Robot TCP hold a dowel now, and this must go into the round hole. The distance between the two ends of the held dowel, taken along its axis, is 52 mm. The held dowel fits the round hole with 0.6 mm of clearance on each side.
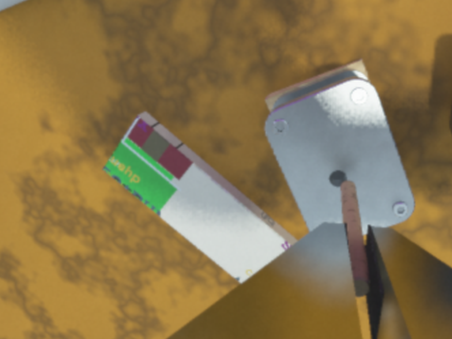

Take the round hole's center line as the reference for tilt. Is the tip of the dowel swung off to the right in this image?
Yes.

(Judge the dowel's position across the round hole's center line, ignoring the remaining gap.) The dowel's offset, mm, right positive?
2.7 mm

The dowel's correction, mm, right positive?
-2.7 mm

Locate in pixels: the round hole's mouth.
(338, 178)

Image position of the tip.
(348, 186)

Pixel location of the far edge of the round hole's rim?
(339, 186)

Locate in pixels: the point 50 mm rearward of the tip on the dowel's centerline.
(358, 282)

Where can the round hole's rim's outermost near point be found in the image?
(336, 170)

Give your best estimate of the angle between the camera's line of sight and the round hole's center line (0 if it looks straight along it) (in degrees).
21.7°

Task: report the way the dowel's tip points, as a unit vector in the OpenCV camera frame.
[0.08, -0.32, 0.94]

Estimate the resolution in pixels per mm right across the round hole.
3.1

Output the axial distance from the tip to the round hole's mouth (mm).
6.5 mm

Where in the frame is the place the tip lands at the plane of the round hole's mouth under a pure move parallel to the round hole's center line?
(346, 179)

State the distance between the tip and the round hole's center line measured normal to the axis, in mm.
2.8 mm
